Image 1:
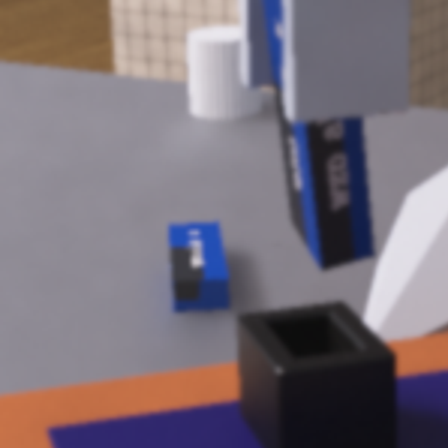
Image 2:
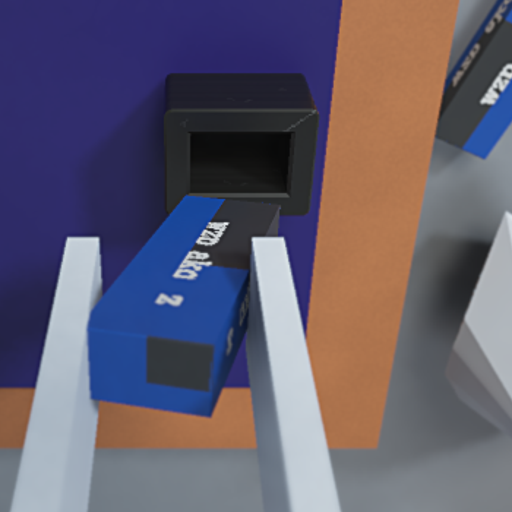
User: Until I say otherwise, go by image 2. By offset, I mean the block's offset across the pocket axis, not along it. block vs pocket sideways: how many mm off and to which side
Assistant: 3 mm, left
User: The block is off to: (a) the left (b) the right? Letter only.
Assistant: a
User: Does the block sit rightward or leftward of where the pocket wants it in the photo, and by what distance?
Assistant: Leftward, 3 mm
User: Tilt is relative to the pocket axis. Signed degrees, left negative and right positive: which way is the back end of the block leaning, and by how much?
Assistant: -12.8°
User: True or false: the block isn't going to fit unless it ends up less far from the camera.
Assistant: True
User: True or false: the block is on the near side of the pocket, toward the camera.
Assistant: False
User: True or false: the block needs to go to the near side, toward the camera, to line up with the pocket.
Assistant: True
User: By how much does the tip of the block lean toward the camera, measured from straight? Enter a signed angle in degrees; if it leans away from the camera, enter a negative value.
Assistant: -11.7°
